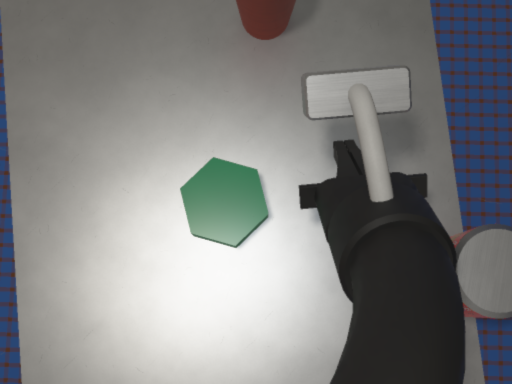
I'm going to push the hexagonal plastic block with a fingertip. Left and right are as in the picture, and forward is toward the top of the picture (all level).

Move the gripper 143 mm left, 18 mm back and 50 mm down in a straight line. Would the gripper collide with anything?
Yes.
